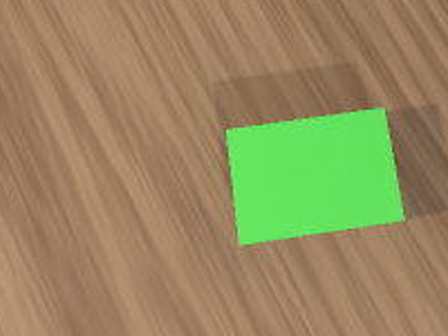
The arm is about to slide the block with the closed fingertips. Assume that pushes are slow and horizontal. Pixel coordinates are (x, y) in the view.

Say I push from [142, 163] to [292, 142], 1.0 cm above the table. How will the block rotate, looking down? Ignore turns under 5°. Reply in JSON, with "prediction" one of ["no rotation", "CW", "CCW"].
{"prediction": "CW"}
